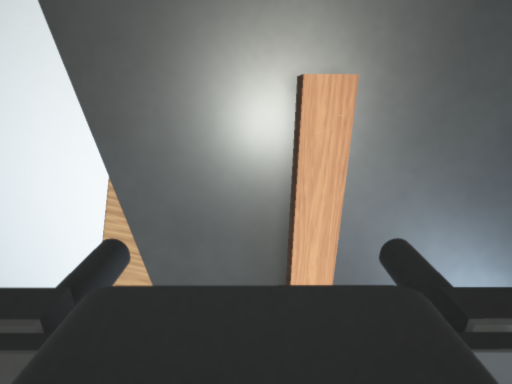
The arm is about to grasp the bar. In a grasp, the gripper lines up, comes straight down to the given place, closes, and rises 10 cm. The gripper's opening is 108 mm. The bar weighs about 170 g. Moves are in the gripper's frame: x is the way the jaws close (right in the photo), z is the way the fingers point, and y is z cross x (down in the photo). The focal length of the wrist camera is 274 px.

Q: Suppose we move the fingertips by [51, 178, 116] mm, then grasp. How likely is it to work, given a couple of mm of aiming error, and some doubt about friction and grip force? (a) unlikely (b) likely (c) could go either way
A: a
